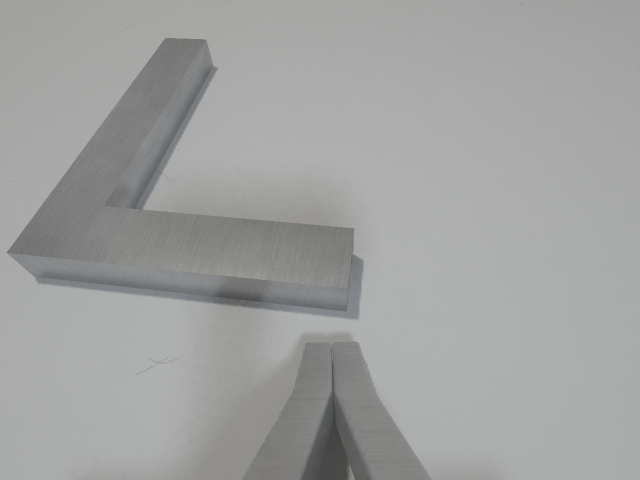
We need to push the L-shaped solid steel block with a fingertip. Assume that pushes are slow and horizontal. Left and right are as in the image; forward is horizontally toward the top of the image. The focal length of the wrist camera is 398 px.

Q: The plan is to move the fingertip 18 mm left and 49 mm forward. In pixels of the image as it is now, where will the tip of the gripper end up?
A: [284, 236]

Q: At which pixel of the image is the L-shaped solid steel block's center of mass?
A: [164, 174]

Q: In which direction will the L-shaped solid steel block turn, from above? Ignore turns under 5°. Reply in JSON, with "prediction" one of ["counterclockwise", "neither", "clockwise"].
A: {"prediction": "counterclockwise"}
